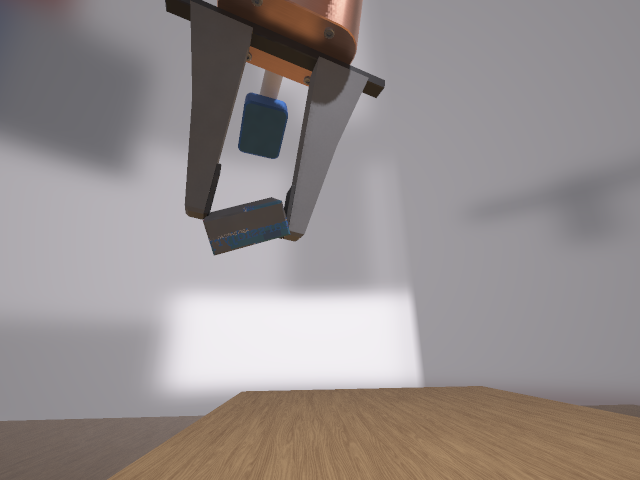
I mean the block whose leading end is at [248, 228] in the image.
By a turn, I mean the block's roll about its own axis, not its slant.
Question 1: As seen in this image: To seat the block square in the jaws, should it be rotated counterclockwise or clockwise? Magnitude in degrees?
29 degrees clockwise

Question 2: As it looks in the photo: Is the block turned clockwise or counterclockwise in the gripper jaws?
counterclockwise

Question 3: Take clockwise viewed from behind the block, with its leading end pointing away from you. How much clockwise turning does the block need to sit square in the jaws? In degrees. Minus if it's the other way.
-29

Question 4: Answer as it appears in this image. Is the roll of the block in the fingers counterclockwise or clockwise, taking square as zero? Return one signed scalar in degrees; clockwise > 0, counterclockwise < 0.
-29
